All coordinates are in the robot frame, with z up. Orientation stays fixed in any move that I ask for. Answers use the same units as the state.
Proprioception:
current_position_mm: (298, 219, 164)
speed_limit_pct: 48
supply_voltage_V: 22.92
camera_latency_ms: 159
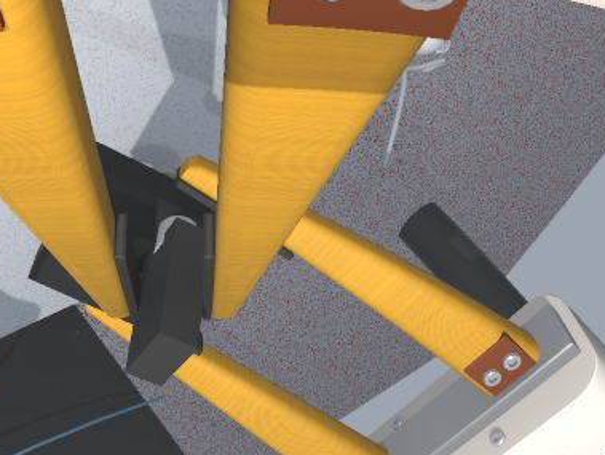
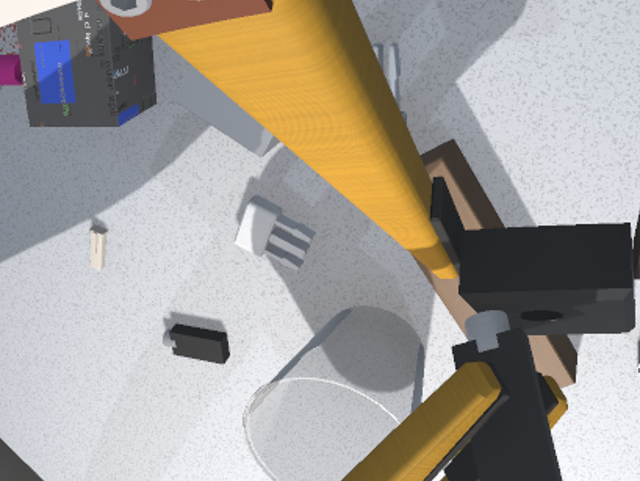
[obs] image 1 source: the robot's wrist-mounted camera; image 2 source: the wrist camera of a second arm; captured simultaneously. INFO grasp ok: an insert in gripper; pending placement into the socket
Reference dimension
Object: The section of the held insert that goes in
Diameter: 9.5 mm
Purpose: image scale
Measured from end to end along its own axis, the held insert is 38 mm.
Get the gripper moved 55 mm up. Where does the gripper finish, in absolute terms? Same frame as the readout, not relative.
(298, 219, 219)
